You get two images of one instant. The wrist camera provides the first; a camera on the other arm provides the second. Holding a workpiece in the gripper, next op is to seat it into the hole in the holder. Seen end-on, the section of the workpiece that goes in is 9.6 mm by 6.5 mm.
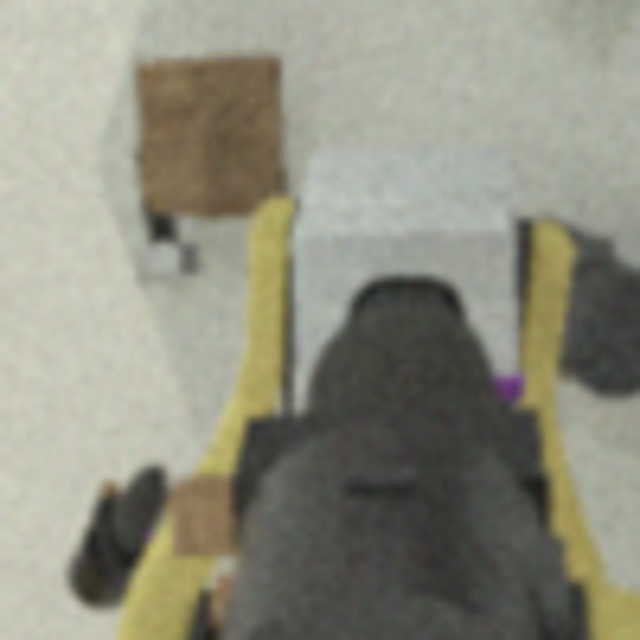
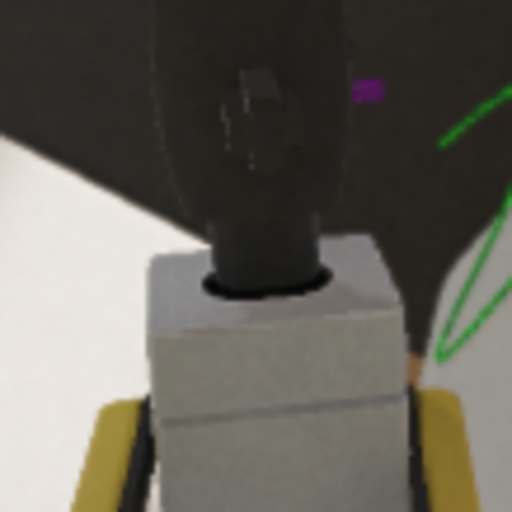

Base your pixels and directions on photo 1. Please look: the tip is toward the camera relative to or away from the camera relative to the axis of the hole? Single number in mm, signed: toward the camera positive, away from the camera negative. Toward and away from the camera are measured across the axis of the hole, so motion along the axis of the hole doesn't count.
0.4

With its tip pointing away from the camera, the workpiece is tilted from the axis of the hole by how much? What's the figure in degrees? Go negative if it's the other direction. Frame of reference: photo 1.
0

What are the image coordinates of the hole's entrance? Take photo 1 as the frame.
(407, 316)

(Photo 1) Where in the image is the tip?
(406, 312)

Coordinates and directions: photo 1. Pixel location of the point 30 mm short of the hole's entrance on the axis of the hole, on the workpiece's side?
(398, 471)

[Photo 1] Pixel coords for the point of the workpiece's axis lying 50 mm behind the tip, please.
(387, 608)

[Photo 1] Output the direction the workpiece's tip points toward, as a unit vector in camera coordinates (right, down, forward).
[0.00, -0.34, 0.94]

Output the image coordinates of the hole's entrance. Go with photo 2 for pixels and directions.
(267, 279)

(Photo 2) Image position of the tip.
(267, 275)

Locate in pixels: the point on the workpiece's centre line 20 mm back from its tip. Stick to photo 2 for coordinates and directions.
(251, 58)

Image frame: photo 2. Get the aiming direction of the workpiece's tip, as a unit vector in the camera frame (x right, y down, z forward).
[0.06, 0.97, 0.23]

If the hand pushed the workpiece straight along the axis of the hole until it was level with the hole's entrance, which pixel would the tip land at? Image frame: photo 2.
(267, 277)

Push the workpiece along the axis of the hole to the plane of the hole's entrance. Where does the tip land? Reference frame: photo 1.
(406, 312)
